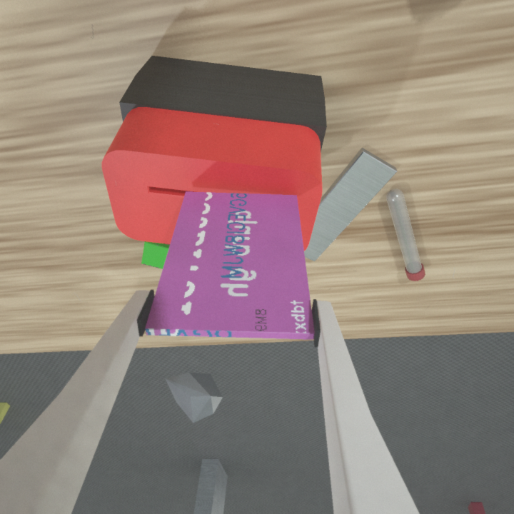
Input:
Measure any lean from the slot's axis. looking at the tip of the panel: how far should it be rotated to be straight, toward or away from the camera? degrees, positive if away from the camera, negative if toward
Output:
-11°

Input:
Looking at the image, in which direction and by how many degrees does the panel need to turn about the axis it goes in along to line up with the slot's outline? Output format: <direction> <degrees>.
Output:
clockwise 4

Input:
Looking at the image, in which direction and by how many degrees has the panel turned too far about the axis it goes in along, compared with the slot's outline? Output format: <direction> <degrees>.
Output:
counterclockwise 4

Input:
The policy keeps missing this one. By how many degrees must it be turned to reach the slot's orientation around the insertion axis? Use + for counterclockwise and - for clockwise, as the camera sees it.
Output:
-4°

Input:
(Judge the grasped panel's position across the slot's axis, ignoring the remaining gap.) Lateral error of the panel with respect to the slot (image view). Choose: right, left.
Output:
Right

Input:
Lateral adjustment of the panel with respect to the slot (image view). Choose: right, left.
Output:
Left

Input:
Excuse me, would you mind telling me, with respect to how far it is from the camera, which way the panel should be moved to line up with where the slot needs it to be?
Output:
Farther from the camera

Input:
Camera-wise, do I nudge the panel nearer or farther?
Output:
farther
